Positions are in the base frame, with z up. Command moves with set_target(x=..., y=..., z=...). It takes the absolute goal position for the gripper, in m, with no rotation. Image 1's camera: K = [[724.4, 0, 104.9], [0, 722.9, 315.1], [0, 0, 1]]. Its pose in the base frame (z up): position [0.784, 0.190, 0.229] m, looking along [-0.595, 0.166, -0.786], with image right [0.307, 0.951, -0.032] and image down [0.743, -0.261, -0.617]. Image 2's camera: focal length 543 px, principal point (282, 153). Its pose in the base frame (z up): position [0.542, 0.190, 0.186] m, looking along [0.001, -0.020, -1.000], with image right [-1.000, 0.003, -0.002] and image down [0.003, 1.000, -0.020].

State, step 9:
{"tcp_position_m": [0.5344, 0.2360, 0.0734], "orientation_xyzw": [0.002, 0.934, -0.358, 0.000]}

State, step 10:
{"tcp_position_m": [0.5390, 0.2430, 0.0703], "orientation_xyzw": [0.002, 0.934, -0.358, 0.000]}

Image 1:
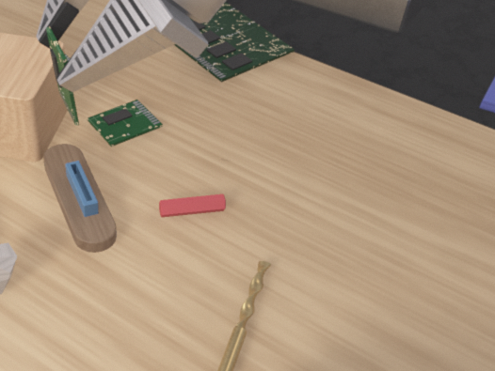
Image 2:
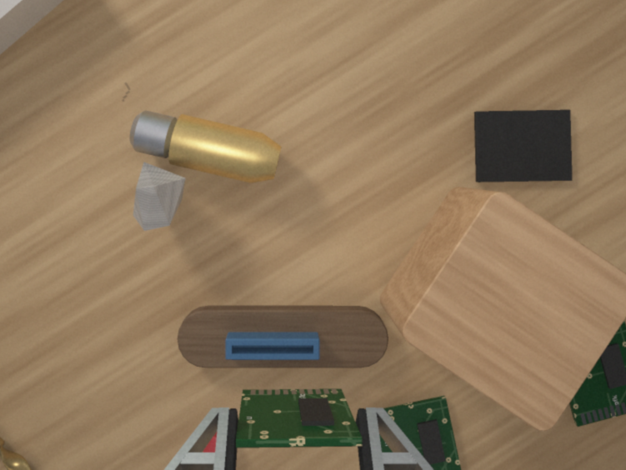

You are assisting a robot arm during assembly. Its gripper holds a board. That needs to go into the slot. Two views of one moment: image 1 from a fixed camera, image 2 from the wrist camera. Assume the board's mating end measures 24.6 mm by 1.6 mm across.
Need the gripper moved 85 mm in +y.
set_target(x=0.5390, y=0.3280, z=0.0703)
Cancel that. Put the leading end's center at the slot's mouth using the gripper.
set_target(x=0.5446, y=0.2443, z=0.0353)
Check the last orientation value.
[0.002, 0.934, -0.358, 0.000]
